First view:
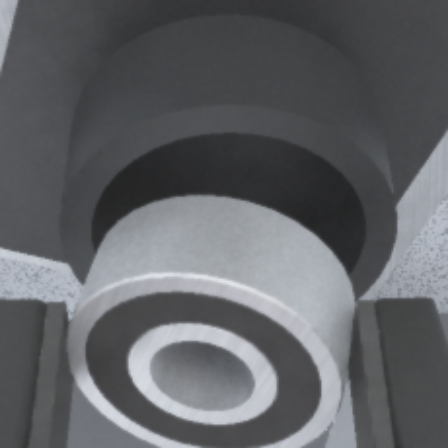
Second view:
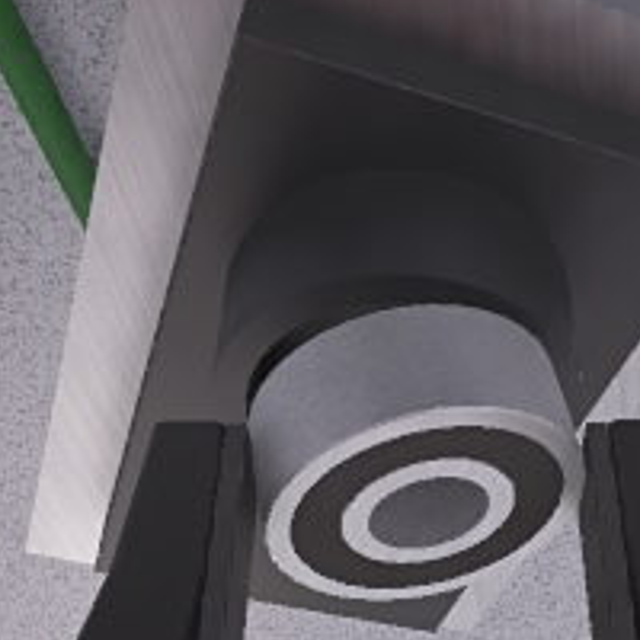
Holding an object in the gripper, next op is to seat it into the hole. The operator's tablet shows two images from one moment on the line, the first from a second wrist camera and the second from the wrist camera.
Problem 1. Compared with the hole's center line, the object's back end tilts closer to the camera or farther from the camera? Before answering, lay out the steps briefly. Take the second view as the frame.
Leading end at (403, 414)
10 mm back along its center line: (421, 485)
If it were straight, that would be at (403, 484)
The difference has a component of 2.7 px farther from the camera
At about 5.72 px/mm, that's 2.7 / 5.72 = 0.5 mm
Its back end leans asin(0.5 / 10) = 3° that way, so its leading end points closer to the camera
Answer: Farther
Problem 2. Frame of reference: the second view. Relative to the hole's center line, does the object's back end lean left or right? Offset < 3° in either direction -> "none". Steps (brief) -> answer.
Leading end at (403, 414)
10 mm back along its center line: (421, 485)
If it were straight, that would be at (403, 484)
The difference has a component of 18.5 px right
At about 9.3 px/mm, that's 18.5 / 9.3 = 2.0 mm
Its back end leans asin(2.0 / 10) = 12° that way, so its leading end points left
Answer: Right
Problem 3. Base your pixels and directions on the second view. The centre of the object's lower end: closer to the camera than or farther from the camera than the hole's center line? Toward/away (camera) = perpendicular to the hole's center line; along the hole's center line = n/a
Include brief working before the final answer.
The second view: leading end at (403, 414), hole at (397, 412)
The first view: leading end at (222, 298), hole at (229, 239)
Let g be the gap along the axis, d the offset away from the second view's camera, and s the offset to the right in the second view
s ≈ 0.7 mm
In the second view it looks 0.2 mm out along the axis: 0.75 g + 0.66 d = 0.2
In the first view it looks 7.7 mm out along the axis: 0.72 g - 0.7 d - 0.03 s = 7.7
Solving: g = 5.2 mm, d = -5.6 mm
Answer: Closer
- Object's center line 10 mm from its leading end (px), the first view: (207, 354)
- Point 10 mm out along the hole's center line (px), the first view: (230, 296)
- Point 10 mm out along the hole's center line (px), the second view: (396, 478)
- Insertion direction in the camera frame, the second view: [-0.02, -0.77, 0.64]
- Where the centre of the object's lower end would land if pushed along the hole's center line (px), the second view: (404, 380)
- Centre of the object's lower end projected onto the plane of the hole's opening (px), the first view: (222, 268)
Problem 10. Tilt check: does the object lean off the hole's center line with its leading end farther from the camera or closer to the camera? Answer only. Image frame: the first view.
Farther
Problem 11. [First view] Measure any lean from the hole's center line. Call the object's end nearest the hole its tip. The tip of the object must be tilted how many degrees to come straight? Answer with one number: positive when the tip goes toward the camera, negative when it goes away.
+3°
